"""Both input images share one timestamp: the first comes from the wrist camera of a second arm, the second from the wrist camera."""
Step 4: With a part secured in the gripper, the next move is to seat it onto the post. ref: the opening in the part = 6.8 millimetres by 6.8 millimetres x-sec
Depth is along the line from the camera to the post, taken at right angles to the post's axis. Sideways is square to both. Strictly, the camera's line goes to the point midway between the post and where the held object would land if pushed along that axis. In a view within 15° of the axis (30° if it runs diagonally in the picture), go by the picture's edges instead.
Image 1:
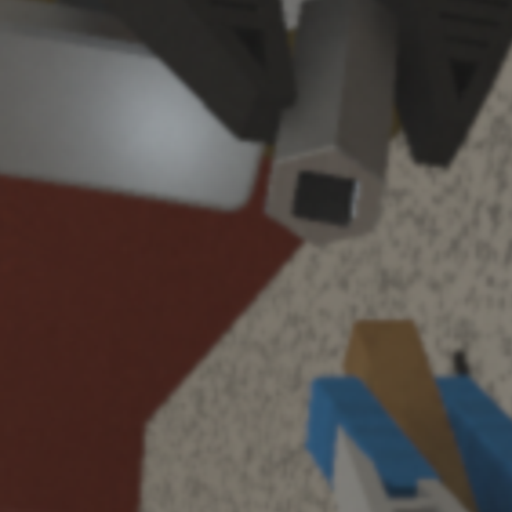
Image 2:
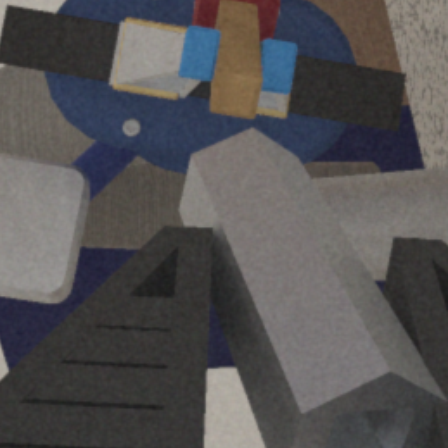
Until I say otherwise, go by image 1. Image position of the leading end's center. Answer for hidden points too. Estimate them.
x=324, y=198
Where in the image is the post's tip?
x=376, y=337
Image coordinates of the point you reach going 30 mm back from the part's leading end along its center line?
x=344, y=49
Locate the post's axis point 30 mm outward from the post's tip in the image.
x=314, y=152
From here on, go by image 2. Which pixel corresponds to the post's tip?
x=236, y=98
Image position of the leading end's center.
x=238, y=182
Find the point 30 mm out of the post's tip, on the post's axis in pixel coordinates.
x=236, y=227
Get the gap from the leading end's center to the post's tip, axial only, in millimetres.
23 mm
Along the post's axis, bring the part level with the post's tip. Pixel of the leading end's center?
x=237, y=90
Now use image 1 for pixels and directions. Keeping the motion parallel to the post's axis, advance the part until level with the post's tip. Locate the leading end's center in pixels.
x=373, y=347
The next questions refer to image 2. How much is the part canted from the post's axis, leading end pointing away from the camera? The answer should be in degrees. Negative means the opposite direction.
-5
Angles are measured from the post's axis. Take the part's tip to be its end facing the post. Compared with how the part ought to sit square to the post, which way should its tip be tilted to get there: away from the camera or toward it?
Away from the camera
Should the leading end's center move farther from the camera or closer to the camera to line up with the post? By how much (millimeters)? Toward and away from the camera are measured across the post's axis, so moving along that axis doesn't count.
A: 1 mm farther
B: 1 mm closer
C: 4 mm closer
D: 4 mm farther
A
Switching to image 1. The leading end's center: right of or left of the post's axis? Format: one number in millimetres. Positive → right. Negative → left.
-1
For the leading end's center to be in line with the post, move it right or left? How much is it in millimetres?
Right, 1 mm
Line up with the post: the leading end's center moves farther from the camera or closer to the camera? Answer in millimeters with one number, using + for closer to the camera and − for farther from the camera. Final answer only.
+1
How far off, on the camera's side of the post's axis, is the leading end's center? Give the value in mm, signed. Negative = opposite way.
-1
